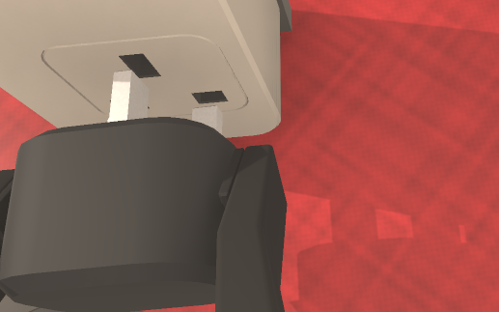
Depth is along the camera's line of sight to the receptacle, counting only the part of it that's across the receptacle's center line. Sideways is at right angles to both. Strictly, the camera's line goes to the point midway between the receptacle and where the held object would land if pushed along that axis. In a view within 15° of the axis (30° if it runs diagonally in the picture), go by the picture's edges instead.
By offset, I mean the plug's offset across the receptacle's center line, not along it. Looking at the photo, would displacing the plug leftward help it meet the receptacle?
No
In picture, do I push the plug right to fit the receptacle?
Yes
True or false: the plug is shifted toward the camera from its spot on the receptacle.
True
